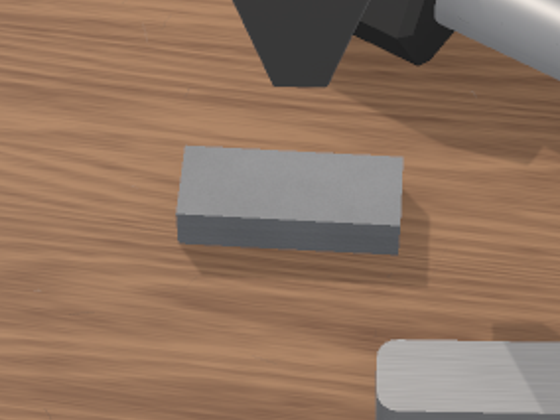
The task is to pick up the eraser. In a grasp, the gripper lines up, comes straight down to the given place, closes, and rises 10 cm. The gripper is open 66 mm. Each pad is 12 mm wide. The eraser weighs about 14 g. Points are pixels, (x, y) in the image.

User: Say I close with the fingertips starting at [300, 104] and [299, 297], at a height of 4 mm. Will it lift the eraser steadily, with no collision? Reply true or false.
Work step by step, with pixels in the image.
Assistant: Way in: clear.
The fingers overlap it by 8 mm from their tips.
Width at the pads: 23 mm
Once gripped, the pads press on it head-on.
Weight: about 14 g
Center of mass: [291, 200], 2 mm horizontally from the middle of where it's gripped
The pads can hold that.
Answer: true
